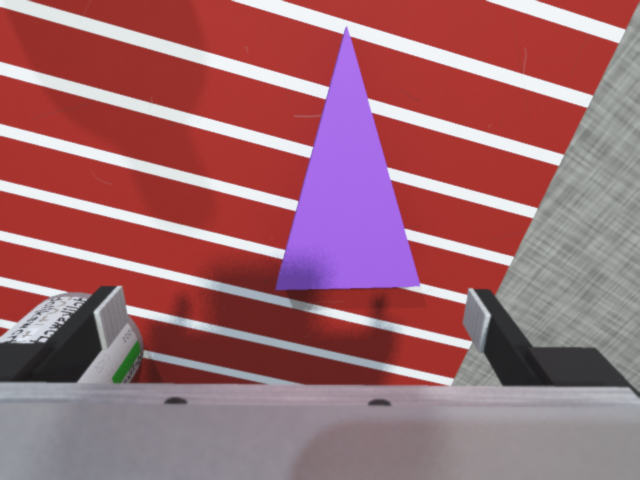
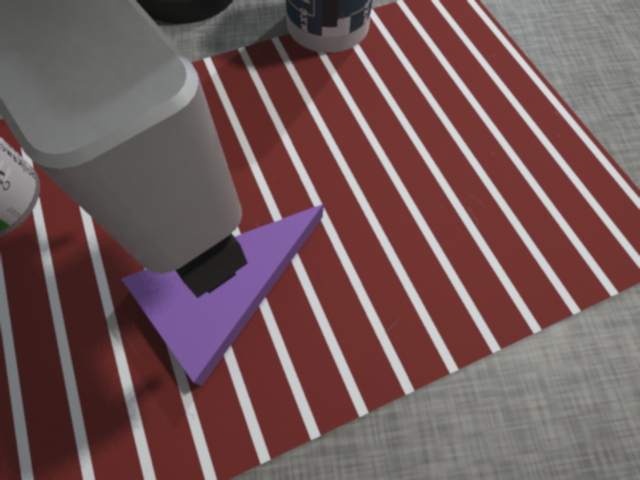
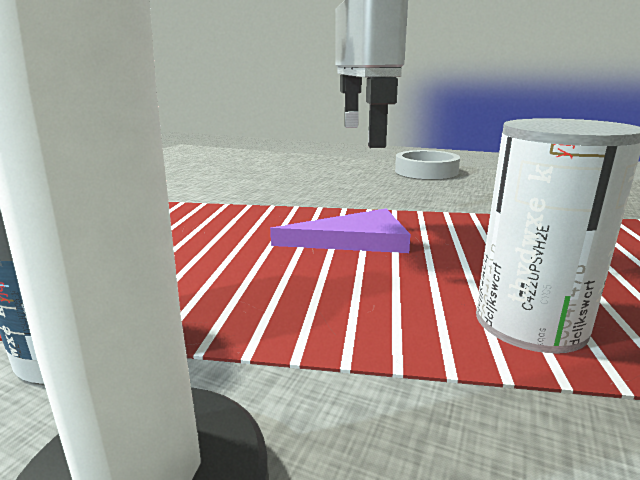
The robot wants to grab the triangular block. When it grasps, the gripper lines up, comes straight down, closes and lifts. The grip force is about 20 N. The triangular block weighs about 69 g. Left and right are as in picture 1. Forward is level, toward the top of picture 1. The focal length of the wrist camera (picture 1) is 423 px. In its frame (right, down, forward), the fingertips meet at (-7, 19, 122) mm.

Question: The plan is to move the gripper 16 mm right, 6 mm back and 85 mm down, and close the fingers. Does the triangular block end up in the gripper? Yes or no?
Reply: Yes

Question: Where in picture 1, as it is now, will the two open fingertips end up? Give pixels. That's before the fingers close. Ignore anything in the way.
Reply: (236, 221) and (440, 222)

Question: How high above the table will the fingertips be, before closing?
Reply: 15 mm

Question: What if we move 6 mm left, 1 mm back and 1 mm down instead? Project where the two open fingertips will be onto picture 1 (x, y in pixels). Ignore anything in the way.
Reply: (106, 305) and (440, 308)

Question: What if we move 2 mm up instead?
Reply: (122, 307) and (467, 310)

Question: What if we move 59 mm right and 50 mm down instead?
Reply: (327, 238) and (573, 240)

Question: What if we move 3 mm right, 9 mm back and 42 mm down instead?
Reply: (183, 265) and (435, 267)

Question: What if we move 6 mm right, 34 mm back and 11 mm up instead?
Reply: (150, 423) and (482, 426)

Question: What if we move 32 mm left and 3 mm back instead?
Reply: (19, 311) and (354, 314)

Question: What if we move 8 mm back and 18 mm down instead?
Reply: (152, 297) and (444, 299)
